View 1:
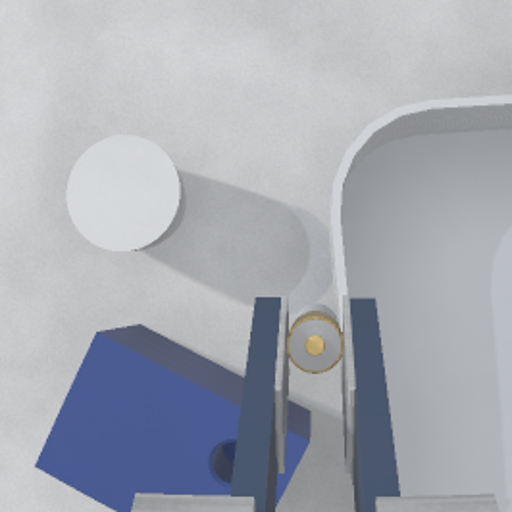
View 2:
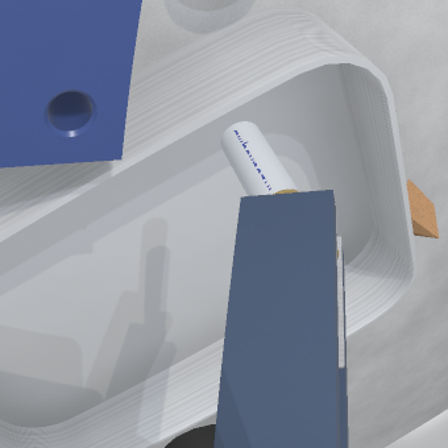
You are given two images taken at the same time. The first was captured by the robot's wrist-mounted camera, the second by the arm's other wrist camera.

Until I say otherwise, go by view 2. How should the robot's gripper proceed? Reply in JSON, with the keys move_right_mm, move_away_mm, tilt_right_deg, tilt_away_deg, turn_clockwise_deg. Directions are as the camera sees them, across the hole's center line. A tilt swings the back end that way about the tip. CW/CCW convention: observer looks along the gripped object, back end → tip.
{"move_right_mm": -35.0, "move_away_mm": -21.8, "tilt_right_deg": 2, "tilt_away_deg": 0, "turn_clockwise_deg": 0}
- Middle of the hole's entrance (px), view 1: (234, 464)
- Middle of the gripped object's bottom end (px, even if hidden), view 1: (316, 325)
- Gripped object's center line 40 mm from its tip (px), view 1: (315, 343)
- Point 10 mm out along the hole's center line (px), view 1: (229, 472)
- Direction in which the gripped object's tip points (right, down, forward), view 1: [-0.02, -0.01, 1.00]
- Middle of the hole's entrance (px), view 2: (70, 114)
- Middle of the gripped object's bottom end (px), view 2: (239, 137)
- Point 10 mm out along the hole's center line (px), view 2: (76, 137)
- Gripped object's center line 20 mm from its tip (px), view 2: (269, 188)
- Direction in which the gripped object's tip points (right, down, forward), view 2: [-0.44, -0.58, 0.68]
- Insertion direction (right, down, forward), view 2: [-0.47, -0.57, 0.67]
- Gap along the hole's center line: 10.0 mm
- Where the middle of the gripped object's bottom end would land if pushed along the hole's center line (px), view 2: (225, 116)
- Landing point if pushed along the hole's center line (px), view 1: (316, 323)
